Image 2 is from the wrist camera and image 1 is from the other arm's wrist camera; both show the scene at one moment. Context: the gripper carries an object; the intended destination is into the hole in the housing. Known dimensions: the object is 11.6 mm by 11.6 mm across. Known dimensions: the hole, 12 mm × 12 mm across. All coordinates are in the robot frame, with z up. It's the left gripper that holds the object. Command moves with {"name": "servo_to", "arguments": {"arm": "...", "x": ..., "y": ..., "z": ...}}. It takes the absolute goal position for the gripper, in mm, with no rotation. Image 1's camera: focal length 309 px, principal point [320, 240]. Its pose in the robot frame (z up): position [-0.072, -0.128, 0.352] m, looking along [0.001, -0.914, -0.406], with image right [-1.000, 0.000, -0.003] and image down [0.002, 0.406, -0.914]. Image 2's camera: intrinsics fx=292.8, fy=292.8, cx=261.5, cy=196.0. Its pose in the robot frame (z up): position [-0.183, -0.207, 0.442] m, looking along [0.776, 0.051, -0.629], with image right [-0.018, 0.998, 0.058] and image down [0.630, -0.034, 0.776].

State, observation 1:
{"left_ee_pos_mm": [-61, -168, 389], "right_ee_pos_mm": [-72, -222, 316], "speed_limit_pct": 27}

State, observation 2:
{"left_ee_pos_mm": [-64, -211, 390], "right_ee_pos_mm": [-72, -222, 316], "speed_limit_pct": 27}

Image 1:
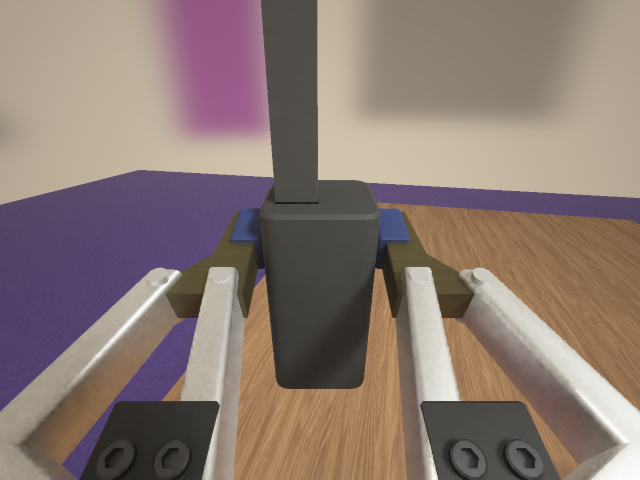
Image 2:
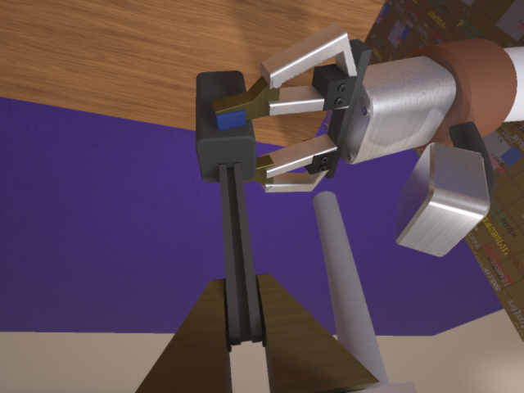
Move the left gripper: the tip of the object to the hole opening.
{"name": "servo_to", "arguments": {"arm": "left", "x": -64, "y": -211, "z": 390}}
